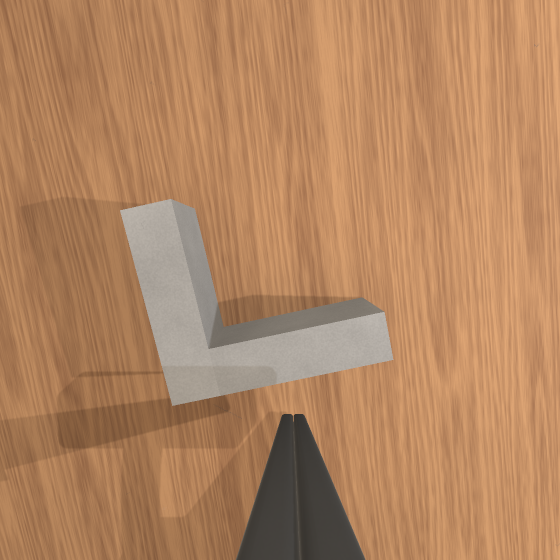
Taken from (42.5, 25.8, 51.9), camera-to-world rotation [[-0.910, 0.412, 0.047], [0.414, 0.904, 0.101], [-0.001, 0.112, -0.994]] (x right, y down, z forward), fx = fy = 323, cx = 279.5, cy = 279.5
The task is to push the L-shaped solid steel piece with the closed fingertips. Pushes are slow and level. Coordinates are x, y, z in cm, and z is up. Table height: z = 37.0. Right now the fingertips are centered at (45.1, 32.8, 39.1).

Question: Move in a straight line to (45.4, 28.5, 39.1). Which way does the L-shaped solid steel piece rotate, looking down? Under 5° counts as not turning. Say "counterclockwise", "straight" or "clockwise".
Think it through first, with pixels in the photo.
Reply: The push goes from (293, 421) to (242, 333).
In the photo, it goes mostly up.
The center of mass is at (238, 319).
The push's line passes through the center of mass.
Pushing up, through the center of mass, slides it with almost no turn.
Answer: straight
